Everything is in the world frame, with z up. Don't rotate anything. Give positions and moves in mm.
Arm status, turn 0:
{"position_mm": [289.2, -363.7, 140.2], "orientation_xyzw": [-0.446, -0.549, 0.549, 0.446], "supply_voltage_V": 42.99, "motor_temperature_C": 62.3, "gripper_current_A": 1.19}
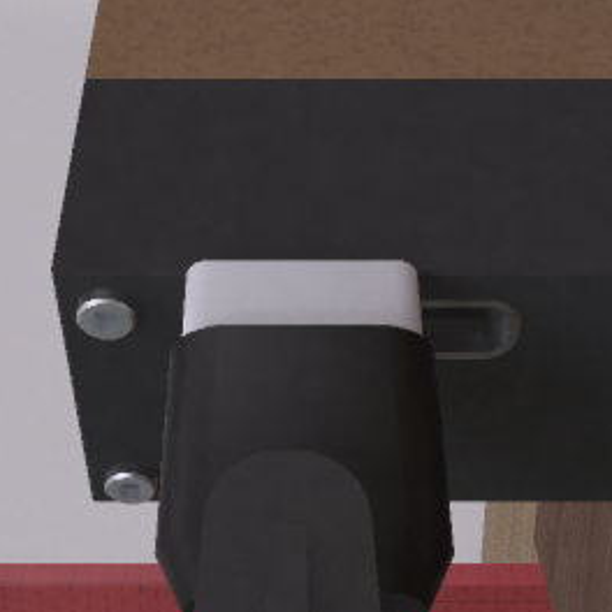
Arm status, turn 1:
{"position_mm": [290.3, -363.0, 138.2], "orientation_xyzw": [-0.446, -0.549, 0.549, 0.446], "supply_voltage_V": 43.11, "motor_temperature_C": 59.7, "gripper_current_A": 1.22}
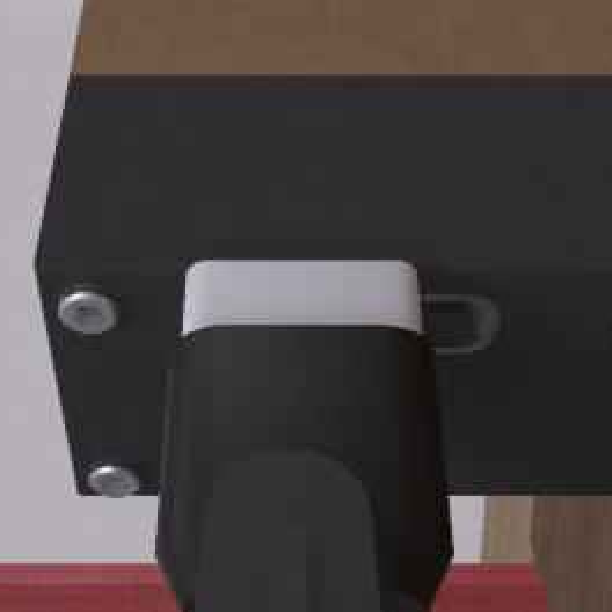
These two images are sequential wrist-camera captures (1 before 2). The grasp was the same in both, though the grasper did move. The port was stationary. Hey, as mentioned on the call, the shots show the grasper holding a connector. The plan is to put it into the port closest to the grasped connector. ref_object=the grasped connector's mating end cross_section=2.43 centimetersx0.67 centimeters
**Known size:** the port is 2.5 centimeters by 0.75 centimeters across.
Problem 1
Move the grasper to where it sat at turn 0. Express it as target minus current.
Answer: [-1.1, -0.7, 2.0]

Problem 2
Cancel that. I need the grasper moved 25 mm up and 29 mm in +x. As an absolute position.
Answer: [319.3, -363.0, 163.2]
